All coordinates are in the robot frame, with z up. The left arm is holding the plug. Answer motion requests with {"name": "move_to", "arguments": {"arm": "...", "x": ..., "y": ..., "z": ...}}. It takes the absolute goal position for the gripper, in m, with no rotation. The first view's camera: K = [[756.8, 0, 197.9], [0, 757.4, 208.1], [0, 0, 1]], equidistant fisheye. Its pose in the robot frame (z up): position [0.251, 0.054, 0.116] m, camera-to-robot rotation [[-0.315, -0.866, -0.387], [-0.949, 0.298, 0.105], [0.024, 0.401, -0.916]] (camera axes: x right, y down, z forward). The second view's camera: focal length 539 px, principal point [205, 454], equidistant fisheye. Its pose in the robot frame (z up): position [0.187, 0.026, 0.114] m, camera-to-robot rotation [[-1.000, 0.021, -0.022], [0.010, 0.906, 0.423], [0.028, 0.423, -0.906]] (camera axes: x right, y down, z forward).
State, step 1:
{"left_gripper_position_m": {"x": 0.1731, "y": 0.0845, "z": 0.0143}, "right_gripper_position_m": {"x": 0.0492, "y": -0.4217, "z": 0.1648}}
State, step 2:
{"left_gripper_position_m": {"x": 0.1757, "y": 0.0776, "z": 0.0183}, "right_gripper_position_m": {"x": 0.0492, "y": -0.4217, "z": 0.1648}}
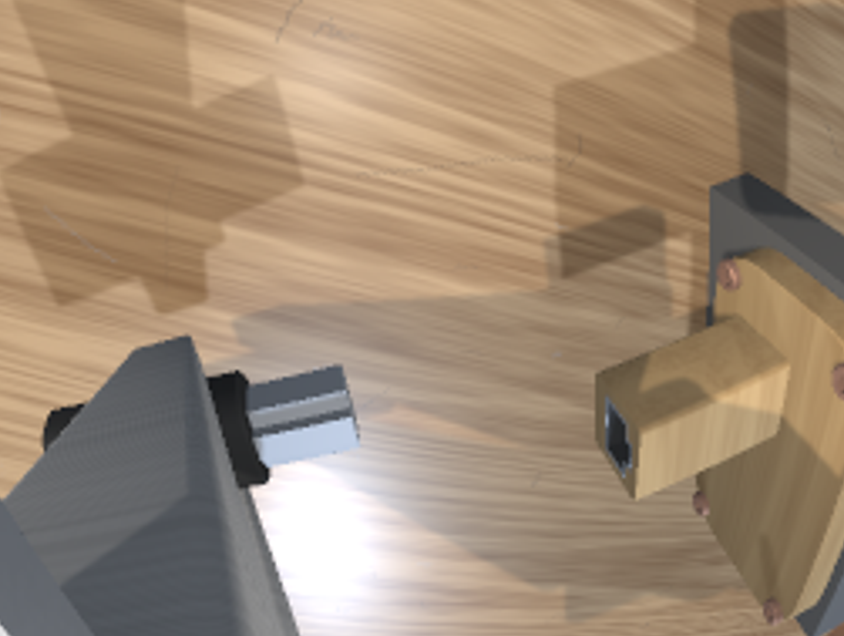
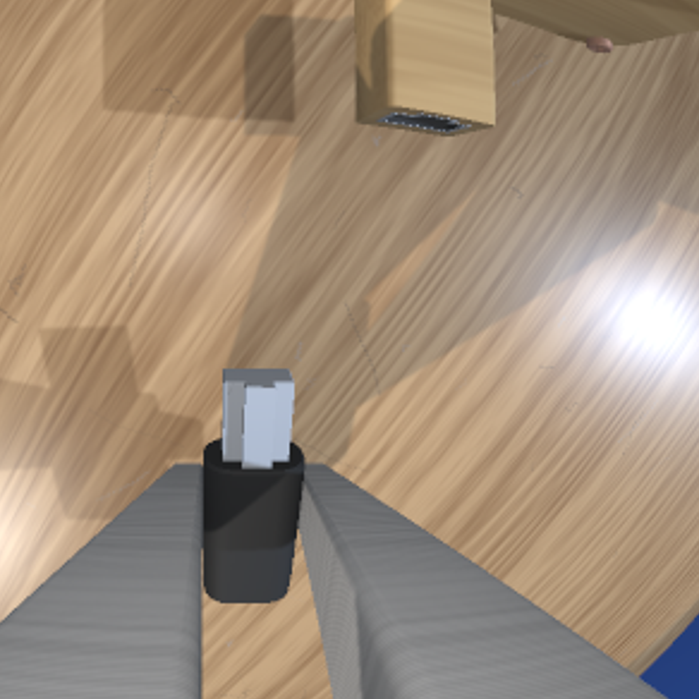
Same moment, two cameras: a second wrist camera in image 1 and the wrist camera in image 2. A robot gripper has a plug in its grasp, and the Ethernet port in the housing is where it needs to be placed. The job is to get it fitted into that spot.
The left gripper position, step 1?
{"x": 0.1731, "y": 0.0845, "z": 0.0143}
